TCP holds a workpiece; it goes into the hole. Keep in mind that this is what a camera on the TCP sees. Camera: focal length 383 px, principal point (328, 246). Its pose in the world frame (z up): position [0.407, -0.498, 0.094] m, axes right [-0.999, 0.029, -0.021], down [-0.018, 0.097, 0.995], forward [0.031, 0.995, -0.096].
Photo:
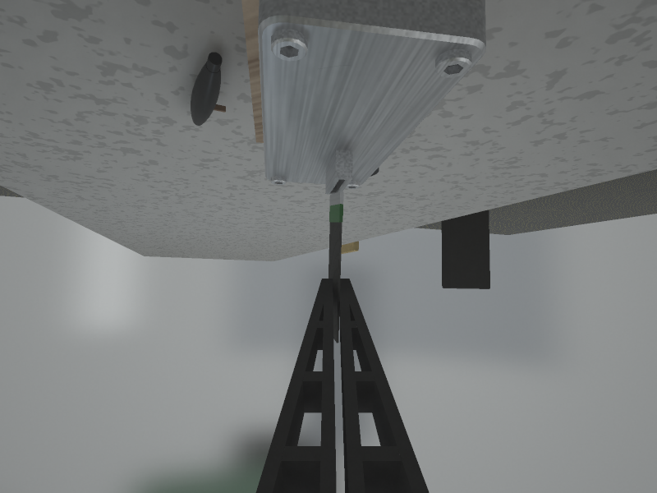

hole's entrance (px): (337, 187)
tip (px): (336, 193)
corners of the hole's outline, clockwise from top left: (339, 179), (345, 180), (336, 193), (330, 193)
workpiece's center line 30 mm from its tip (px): (334, 278)
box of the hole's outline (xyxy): [330, 179, 345, 193]
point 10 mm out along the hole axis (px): (337, 215)
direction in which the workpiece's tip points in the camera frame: [0.03, -1.00, -0.07]
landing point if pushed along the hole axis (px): (336, 188)
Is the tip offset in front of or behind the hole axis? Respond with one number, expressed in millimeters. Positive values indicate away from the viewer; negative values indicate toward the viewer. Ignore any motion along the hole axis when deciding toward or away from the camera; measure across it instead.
2.0
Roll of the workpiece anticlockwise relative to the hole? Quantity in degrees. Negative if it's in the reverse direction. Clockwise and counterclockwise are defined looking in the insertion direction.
-2.1
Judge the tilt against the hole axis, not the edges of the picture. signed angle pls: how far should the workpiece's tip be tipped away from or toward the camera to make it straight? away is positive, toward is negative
+9.2°
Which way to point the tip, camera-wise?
Away from the camera.
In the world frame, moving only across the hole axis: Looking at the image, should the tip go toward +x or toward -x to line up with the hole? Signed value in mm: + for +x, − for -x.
-0.5
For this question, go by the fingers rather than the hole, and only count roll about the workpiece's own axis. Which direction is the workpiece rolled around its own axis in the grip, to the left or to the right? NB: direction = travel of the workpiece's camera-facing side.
right
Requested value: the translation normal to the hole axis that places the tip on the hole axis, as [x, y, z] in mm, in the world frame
[-0.5, -2.0, 0.0]
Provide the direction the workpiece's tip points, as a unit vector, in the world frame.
[-0.01, -0.16, -0.99]
